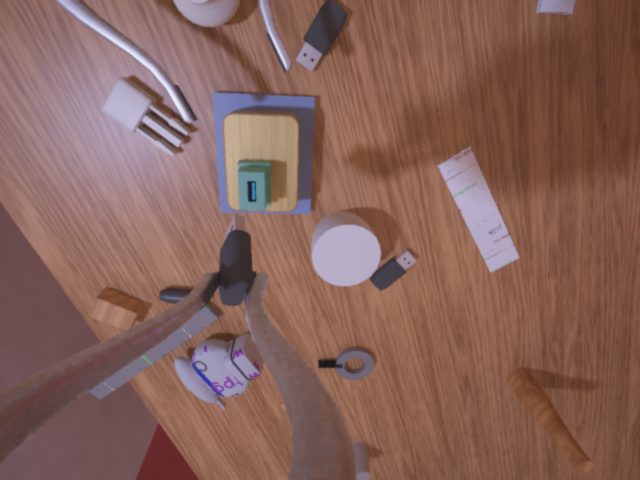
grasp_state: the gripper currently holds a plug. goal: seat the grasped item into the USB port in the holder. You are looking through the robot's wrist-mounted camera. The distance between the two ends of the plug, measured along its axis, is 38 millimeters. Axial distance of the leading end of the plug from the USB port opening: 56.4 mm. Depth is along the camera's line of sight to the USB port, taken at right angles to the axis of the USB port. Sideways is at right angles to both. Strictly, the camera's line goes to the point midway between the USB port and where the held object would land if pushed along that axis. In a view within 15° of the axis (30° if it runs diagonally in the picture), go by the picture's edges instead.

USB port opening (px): (251, 191)
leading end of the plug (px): (234, 225)
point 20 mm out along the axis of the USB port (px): (247, 202)
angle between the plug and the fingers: 27°
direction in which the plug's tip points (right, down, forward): [-0.18, -0.67, 0.72]
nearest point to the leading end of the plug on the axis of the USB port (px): (237, 229)
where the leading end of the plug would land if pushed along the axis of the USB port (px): (250, 188)

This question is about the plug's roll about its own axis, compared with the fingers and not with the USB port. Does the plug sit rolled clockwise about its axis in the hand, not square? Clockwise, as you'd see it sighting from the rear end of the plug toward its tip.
yes

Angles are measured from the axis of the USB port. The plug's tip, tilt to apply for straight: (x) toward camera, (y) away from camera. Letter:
y

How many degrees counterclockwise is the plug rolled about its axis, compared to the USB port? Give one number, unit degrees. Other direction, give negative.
-24

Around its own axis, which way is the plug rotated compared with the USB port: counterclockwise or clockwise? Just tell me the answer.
clockwise

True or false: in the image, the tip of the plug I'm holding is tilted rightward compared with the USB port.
False

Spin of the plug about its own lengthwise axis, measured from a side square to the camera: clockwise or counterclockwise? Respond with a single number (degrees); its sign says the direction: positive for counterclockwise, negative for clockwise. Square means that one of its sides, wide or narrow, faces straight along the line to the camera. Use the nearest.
-20

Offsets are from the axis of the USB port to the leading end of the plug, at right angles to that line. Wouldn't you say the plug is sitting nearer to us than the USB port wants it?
Yes

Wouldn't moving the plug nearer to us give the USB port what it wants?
No

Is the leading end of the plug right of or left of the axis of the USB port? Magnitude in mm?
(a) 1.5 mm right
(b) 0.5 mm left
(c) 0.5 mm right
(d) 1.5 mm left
d
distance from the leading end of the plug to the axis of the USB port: 2.1 mm
